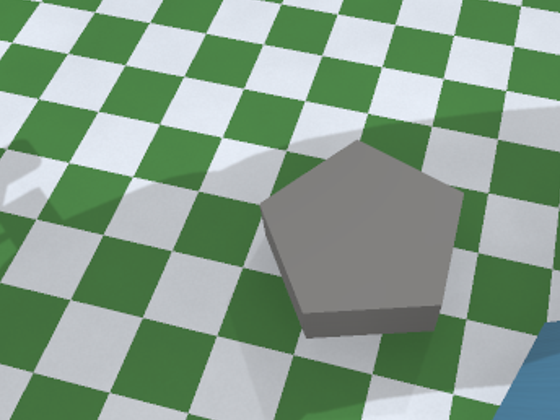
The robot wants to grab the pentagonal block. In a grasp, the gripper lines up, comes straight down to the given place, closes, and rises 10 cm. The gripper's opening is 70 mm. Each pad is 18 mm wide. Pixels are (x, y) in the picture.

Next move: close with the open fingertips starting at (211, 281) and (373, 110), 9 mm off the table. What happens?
It's held firmly, and lifts cleanly.
